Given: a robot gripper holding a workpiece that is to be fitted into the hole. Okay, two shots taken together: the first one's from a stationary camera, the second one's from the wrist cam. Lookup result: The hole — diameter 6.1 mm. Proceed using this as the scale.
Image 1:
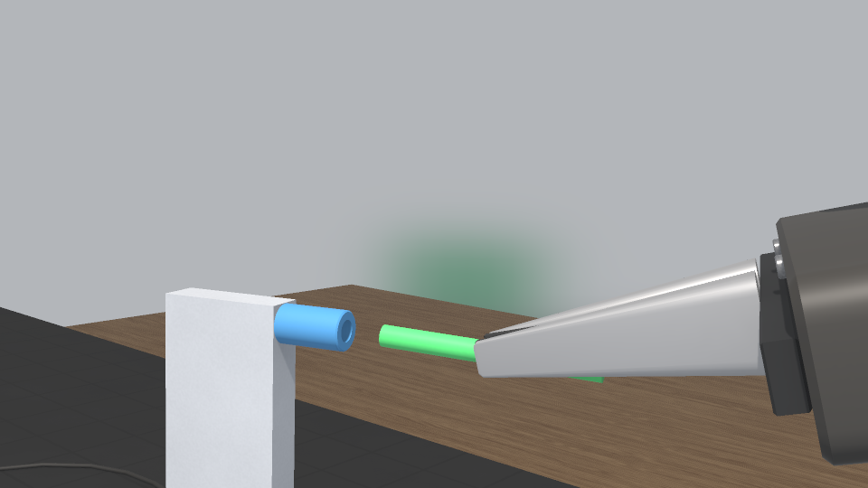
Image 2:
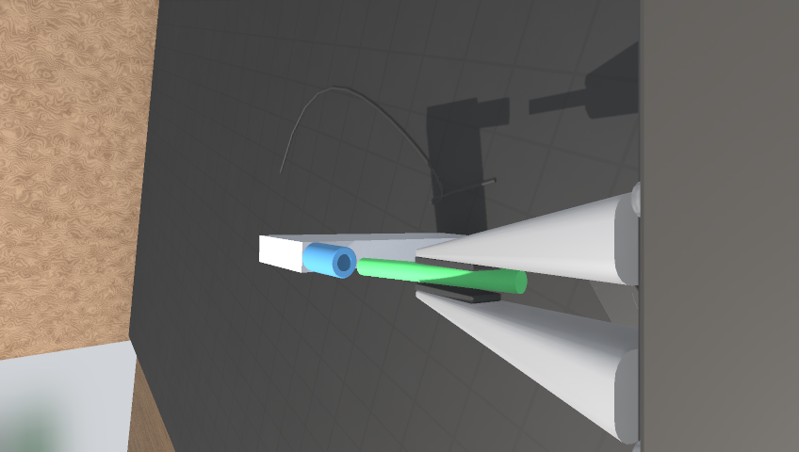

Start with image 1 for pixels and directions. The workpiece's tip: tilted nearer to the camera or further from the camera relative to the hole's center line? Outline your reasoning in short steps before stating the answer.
Tip at (383, 335)
20 mm back along its center line: (455, 347)
If it were straight, that would be at (454, 344)
The difference has a component of 1.8 px further from the camera
At about 1.38 px/mm, that's 1.8 / 1.38 = 1.3 mm
Its tail end leans asin(1.3 / 20) = 4° that way, so its tip points nearer to the camera
=> Nearer
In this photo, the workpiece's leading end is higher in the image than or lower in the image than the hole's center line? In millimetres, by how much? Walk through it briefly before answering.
Tip at (383, 335), hole at (346, 331)
Gap along the axis ≈ 10.9 mm
Pushed straight in, it lands at (346, 330)
Its miss has a component of 0.2 px toward the top of the picture
Scale that way ≈ 3.76 px/mm
Offset = 0.2 / 3.76 = 0.1 mm
=> 0.1 mm higher
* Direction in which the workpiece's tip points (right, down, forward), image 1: [-0.94, -0.12, 0.32]
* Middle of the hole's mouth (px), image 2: (344, 262)
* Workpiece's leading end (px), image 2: (363, 266)
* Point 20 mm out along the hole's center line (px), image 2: (381, 270)
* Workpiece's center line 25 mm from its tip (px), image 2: (419, 271)
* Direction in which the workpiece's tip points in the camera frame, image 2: [-0.71, 0.00, 0.70]
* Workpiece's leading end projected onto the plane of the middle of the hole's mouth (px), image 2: (344, 262)
